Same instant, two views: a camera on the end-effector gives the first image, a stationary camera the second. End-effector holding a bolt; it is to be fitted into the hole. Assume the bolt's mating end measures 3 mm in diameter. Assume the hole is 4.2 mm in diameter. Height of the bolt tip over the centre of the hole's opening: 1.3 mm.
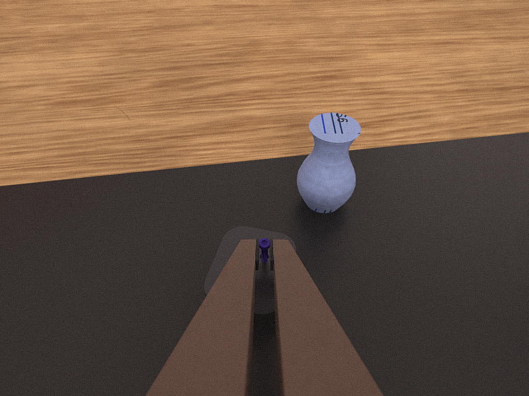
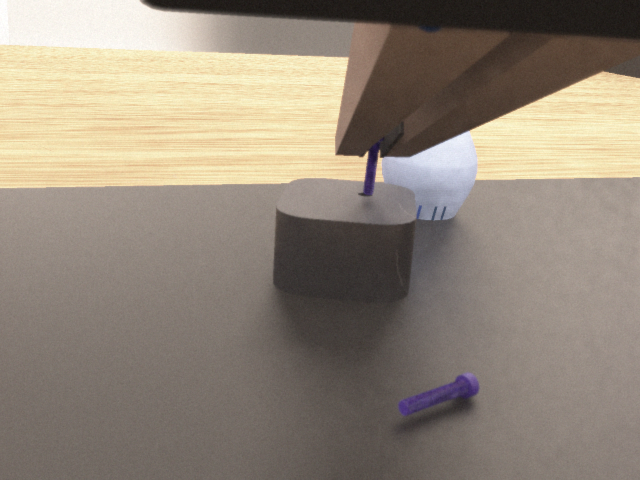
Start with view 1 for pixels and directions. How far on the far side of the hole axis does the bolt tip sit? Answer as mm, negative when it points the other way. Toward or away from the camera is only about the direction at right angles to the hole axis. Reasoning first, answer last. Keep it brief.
View 1: leading end at [264, 260], hole at [264, 256]
View 2: leading end at [368, 192], hole at [365, 194]
Let g be the gap along the axis, d the offset away from view 1's camera, and s the offset to the right in view 1
s ≈ 0.1 mm
In view 1 it looks -1.6 mm out along the axis: 0.57 g + 0.82 d = -1.6
In view 2 it looks 0.6 mm out along the axis: 0.97 g + 0.24 d + 0.06 s = 0.6
Solving: g = 1.3 mm, d = -2.9 mm
Answer: -2.9
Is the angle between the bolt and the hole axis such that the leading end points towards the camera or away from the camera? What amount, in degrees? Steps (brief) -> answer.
If it were straight, the bolt would be seen about 34° from end-on
It's seen about 23° from end-on
Its top leans 34 - 23 = 11° towards the camera, so its leading end points away from the camera
Answer: away, 11°
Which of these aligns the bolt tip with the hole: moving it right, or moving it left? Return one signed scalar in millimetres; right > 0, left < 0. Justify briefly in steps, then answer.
Leading end at [264, 260], hole at [264, 256]
Gap along the axis ≈ 1.3 mm
Pushed straight in, it lands at [264, 261]
Its miss has a component of 0.1 px right
Scale that way ≈ 2.15 px/mm
Offset = 0.1 / 2.15 = 0.0 mm
Answer: 0.0
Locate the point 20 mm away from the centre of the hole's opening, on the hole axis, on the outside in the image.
[264, 229]
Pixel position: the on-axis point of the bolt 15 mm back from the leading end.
[264, 246]
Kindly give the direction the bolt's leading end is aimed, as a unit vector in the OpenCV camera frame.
[0.00, 0.54, 0.84]
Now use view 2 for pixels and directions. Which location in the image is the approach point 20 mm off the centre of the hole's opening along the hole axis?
[371, 123]
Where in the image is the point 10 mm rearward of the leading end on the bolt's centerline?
[372, 159]
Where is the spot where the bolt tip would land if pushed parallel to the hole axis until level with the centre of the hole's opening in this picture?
[367, 197]
